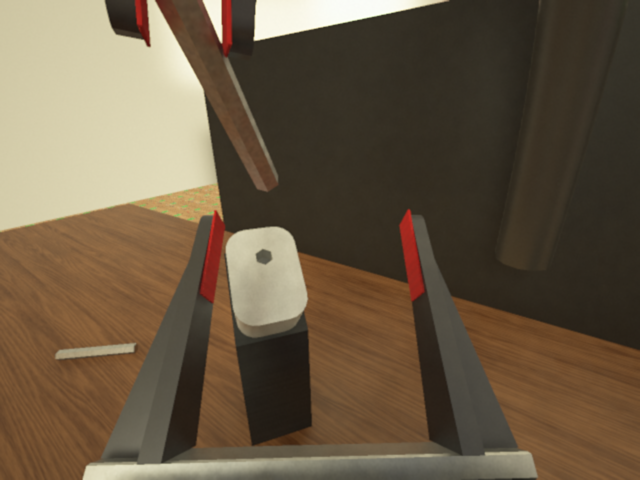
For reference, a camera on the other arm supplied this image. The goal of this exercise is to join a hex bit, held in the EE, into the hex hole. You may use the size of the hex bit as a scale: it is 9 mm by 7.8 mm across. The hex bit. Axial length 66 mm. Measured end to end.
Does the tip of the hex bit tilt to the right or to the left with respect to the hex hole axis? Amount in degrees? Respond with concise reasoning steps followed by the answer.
Tip at x=268, y=183
50 mm back along its center line: x=194, y=31
If it were straight, that would be at x=275, y=35
The difference has a component of 84.3 px to the left
At about 4.86 px/mm, that's 84.3 / 4.86 = 17.3 mm
Its rear end leans asin(17.3 / 50) = 20° that way, so its tip points to the right
Final answer: 20° right

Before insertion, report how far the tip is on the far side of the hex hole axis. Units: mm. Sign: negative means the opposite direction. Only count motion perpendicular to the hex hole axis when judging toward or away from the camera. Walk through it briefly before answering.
Tip at x=268, y=183, hex hole at x=264, y=256
Gap along the axis ≈ 59.5 mm
Pushed straight in, it lands at x=264, y=254
Its miss has a component of 2.7 px further from the camera
Scale that way ≈ 1.69 px/mm
Offset = 2.7 / 1.69 = 1.6 mm
Final answer: 1.6

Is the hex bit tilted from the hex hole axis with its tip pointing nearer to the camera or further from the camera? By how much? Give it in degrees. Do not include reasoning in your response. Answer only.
2° nearer

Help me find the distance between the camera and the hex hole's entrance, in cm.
16.0 cm

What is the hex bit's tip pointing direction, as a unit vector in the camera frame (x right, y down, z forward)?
[0.16, 0.50, 0.85]

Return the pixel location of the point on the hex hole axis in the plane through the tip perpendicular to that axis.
x=267, y=186
